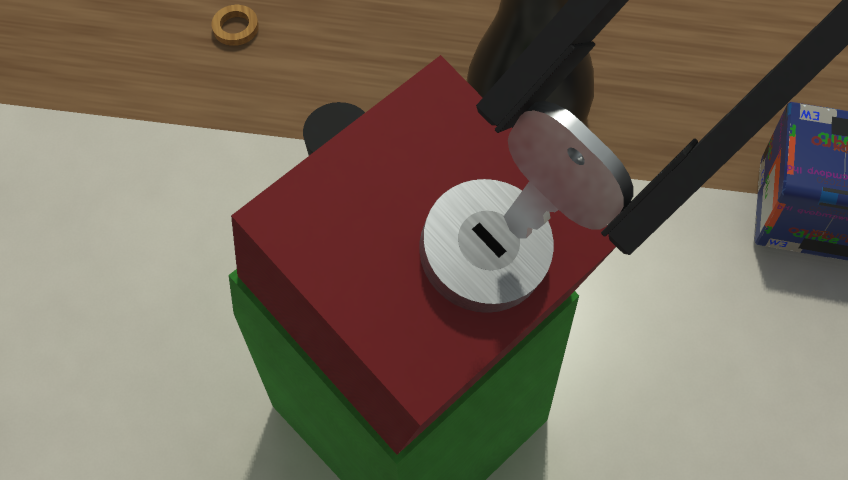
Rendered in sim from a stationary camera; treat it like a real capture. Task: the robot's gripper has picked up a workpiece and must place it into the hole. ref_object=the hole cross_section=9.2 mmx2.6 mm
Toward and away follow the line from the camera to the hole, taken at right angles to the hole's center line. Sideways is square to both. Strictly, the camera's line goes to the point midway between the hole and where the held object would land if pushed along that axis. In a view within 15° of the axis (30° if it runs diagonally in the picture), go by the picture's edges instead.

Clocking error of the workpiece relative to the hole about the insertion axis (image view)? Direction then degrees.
CCW 3 deg
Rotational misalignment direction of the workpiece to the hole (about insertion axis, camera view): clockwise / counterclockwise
counterclockwise
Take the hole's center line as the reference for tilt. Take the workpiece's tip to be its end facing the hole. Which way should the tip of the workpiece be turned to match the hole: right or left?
Right
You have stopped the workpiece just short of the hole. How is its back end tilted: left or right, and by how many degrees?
Right, 2°
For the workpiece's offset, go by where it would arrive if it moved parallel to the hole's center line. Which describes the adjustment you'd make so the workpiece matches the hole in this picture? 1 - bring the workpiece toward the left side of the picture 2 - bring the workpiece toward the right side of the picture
1
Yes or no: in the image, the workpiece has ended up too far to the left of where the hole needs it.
No
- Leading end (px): (516, 231)
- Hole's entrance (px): (489, 240)
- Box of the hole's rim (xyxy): [471, 222, 506, 258]
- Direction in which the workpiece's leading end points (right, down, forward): [-0.17, 0.31, 0.94]
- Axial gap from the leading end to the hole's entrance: 8.9 mm
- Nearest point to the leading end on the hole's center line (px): (496, 226)
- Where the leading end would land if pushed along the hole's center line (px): (508, 244)
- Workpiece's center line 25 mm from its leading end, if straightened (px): (544, 188)
